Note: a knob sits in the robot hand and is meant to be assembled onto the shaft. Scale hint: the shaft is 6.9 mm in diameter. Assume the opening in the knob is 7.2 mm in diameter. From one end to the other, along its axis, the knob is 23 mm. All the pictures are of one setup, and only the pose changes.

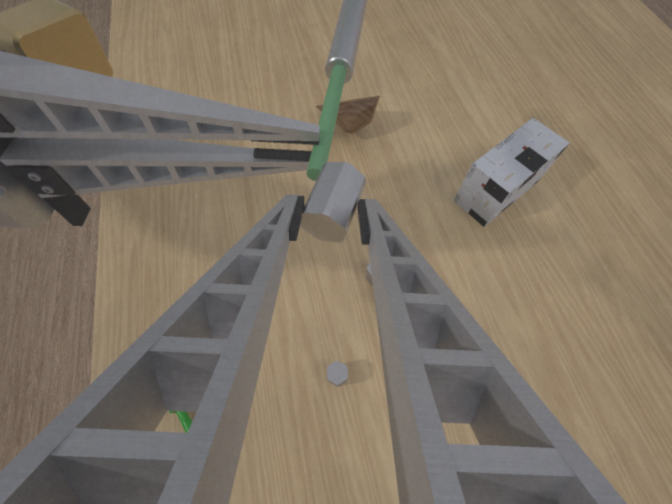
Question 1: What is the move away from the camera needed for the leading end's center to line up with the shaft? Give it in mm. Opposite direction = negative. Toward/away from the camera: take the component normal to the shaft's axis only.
5
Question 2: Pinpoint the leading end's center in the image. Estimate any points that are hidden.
(343, 177)

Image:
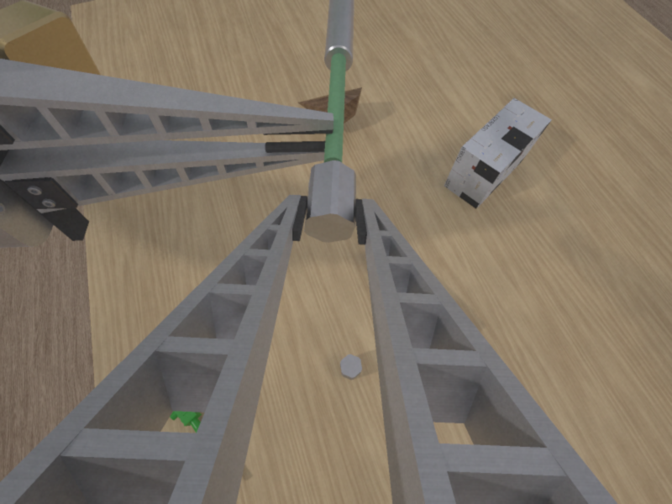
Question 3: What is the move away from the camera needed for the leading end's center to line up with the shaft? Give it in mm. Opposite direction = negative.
0
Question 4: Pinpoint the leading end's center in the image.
(332, 177)

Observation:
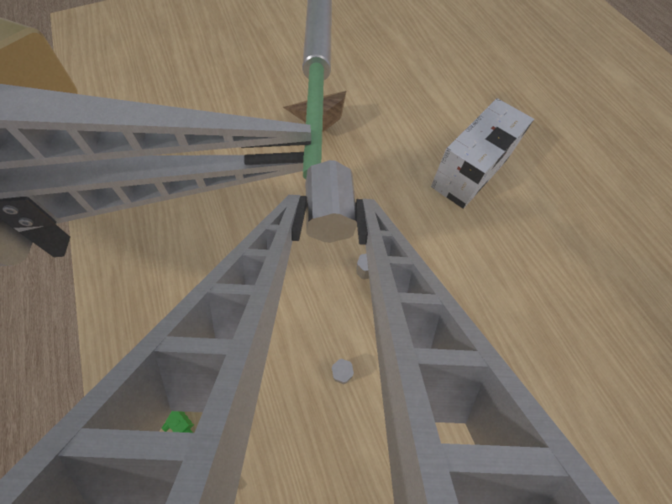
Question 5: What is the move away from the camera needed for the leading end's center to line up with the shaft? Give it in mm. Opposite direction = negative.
3
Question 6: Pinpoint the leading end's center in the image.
(328, 177)

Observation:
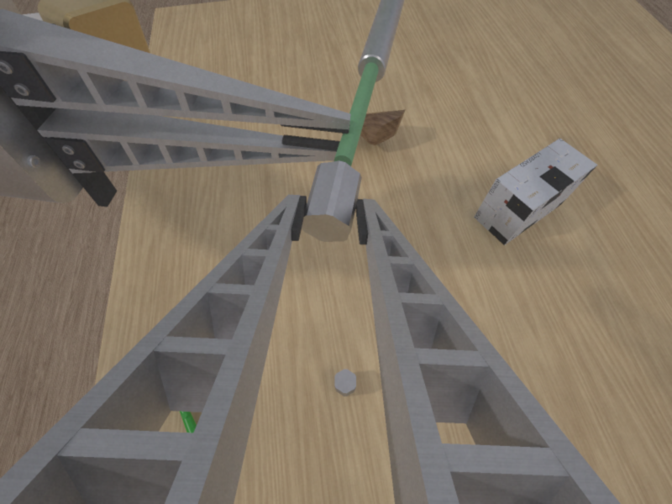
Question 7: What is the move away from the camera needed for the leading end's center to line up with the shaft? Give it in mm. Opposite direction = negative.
0
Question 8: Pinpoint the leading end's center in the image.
(338, 177)

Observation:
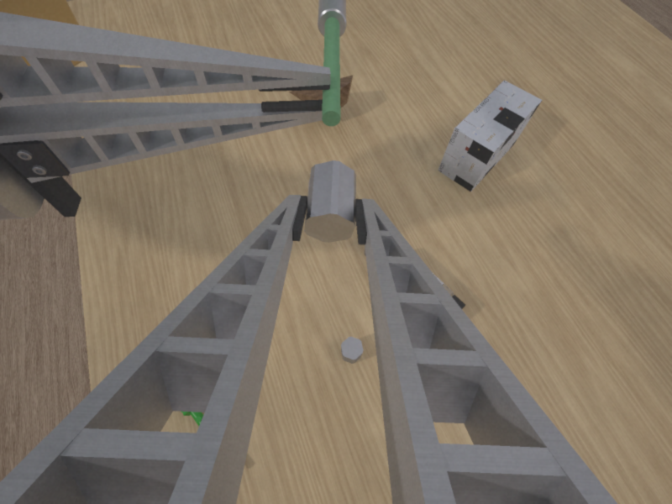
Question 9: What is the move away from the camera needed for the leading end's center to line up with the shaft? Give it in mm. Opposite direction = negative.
-10
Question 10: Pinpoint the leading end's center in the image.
(332, 177)

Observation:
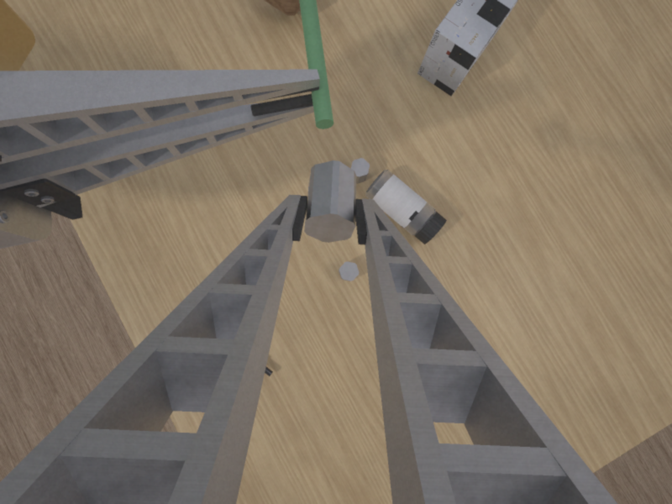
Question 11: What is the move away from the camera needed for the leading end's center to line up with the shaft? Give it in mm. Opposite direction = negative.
1
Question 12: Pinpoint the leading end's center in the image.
(332, 177)
